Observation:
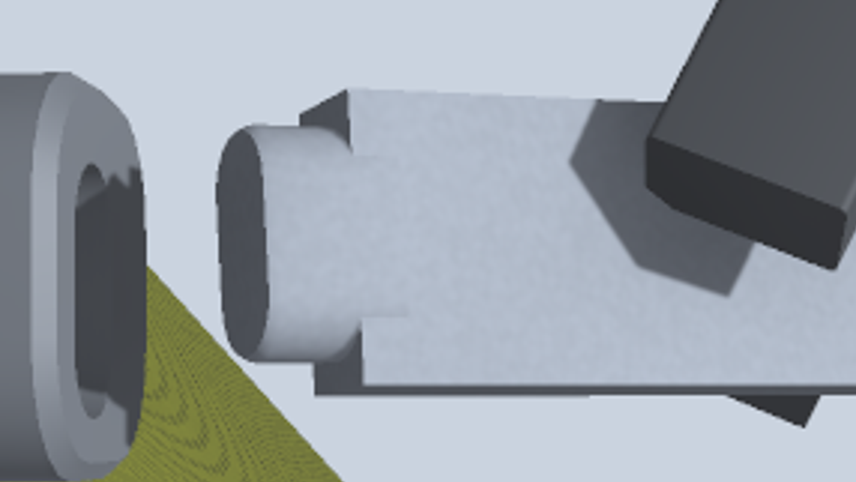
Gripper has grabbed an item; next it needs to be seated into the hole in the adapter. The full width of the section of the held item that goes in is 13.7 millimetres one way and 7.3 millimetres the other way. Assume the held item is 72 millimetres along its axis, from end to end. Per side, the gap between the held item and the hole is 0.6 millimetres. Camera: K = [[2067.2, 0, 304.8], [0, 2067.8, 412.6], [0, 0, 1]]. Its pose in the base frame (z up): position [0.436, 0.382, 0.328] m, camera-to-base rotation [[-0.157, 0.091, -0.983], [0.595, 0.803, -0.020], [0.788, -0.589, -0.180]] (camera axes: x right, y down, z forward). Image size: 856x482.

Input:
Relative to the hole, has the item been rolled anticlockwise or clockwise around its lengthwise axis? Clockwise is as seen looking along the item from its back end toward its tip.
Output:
clockwise
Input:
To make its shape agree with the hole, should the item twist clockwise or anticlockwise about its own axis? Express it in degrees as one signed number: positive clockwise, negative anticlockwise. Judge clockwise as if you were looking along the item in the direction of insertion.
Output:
-5
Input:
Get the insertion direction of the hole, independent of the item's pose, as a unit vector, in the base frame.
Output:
[0.00, -0.59, -0.81]
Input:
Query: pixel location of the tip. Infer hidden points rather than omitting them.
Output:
[241, 243]
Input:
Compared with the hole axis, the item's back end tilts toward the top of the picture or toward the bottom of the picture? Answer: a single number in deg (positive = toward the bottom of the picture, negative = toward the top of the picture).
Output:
1
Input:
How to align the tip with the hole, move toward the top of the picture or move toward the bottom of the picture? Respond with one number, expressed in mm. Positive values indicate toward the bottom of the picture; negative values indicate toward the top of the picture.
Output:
2.6
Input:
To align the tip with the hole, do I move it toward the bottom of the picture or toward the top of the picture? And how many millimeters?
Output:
down, 2.6 mm
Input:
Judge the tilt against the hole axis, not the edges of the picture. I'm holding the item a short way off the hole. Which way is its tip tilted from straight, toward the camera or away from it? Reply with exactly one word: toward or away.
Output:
toward
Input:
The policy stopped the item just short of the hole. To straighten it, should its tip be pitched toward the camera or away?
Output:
Its tip should be pitched away from the camera.
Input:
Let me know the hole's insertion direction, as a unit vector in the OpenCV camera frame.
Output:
[-0.99, 0.00, 0.16]
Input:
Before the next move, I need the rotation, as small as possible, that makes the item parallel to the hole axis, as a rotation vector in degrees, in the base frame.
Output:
[2, 27, -20]
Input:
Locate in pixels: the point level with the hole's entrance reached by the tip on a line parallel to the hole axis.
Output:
[87, 245]
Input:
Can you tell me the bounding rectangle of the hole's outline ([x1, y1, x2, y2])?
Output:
[74, 163, 112, 418]
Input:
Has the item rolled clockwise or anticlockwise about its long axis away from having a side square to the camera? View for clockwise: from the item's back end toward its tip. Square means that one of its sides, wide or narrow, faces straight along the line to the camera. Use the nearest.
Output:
clockwise
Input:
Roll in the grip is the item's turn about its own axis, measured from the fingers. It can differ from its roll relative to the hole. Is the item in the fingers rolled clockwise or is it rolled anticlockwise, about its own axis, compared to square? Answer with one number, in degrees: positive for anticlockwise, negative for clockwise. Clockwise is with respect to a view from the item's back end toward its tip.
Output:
22
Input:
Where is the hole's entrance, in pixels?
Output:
[93, 291]
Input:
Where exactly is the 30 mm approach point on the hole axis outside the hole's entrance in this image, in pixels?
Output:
[613, 286]
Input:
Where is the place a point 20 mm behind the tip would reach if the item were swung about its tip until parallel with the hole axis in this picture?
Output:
[595, 239]
